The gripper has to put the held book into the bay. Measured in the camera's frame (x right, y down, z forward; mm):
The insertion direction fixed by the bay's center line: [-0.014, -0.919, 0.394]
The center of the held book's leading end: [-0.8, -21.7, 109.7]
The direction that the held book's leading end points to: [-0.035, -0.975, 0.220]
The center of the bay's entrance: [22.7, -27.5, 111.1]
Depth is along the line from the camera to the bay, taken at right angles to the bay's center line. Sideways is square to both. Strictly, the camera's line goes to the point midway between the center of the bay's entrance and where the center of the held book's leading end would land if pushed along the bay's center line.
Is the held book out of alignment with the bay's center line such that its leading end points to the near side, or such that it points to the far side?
Near side
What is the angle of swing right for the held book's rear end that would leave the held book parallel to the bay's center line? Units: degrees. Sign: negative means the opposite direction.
0
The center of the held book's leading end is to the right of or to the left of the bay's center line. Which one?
Left
